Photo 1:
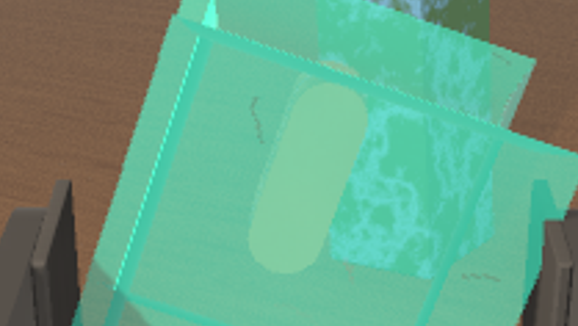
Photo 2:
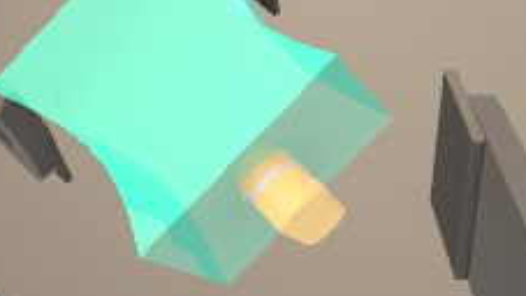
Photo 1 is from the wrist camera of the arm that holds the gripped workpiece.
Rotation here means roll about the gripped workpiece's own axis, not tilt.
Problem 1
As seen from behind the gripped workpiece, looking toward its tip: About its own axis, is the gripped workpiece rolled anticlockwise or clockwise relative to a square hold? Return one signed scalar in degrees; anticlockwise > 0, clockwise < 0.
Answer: -19
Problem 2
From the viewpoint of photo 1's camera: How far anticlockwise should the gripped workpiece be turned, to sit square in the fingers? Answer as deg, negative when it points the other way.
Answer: 19
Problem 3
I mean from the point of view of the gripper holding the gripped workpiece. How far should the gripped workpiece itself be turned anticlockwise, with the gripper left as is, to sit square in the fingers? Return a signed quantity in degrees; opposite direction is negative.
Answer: 19
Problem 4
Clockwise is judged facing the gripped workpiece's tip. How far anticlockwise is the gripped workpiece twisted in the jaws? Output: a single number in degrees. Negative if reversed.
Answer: 19
